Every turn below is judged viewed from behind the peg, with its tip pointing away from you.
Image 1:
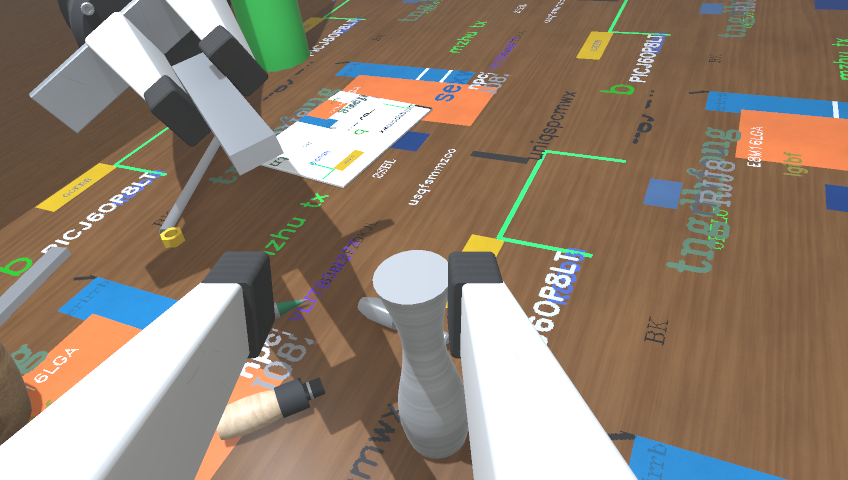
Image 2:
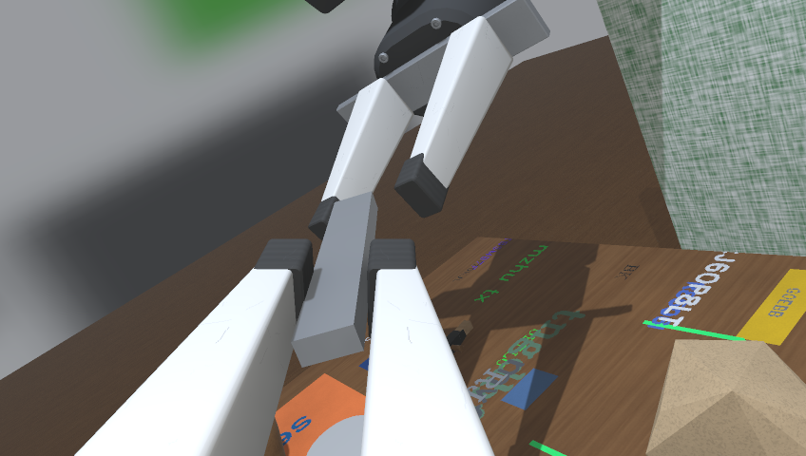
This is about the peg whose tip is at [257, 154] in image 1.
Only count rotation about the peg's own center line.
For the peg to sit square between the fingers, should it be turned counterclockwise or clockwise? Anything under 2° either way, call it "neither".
clockwise
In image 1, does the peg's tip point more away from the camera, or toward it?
toward
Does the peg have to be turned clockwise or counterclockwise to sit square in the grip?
clockwise
